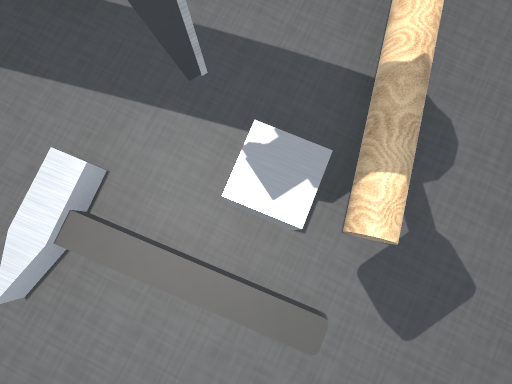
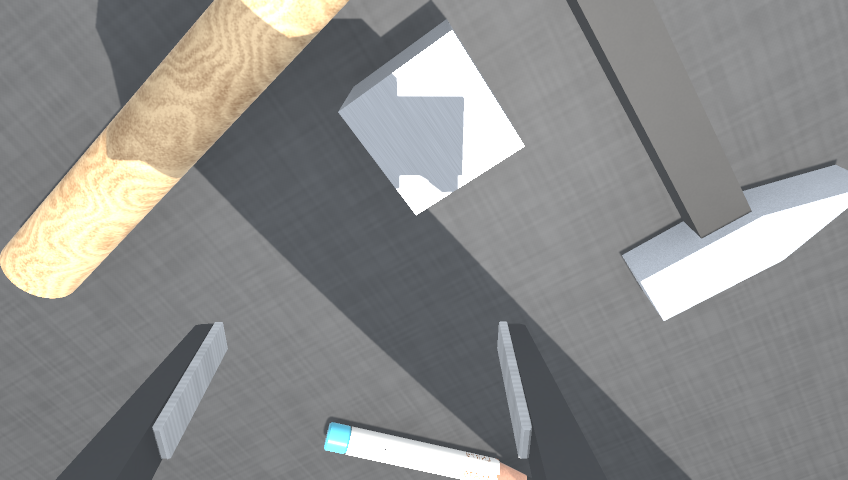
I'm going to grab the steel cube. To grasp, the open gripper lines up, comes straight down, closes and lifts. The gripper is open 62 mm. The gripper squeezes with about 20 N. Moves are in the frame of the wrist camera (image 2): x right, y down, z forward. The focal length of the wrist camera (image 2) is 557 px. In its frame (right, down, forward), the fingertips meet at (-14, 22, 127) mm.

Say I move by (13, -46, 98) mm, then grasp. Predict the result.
It slips out as the fingers close.

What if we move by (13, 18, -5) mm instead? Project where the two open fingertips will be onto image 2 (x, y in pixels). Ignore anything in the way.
(278, 418) and (560, 418)

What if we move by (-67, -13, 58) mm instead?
(86, 266) and (273, 266)
